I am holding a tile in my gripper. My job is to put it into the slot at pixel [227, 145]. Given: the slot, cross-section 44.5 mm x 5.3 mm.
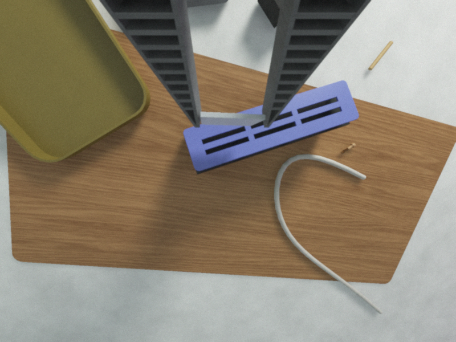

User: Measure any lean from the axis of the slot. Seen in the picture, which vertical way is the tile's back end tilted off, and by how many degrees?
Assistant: Down, 11°
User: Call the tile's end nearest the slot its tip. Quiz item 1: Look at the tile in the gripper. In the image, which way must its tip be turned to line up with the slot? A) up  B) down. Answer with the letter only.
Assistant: B
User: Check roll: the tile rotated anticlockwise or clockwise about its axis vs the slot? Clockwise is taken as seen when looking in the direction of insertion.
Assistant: clockwise
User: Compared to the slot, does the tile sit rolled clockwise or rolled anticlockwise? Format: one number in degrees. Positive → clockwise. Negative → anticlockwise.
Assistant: 19
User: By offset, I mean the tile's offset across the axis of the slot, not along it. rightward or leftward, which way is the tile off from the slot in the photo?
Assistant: leftward
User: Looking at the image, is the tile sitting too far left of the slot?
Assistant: Yes
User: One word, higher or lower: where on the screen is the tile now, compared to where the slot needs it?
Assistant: higher
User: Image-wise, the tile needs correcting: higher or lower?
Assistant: Lower
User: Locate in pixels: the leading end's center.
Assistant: (226, 123)
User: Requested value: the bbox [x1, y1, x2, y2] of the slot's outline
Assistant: [204, 136, 249, 155]
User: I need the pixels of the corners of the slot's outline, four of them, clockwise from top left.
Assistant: (204, 149), (247, 136), (249, 141), (206, 155)
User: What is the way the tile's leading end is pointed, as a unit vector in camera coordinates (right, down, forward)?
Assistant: [-0.12, -0.13, 0.98]
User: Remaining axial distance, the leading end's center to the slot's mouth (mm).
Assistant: Unclear when looking along the axis: about 17 to 37 mm. A look from the side would settle it.
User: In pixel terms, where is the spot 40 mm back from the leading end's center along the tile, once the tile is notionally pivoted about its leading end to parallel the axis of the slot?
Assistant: (228, 104)
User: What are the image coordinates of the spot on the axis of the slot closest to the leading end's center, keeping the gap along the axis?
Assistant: (228, 140)
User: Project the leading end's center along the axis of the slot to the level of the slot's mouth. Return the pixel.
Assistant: (225, 130)
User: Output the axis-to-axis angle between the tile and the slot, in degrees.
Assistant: 12°
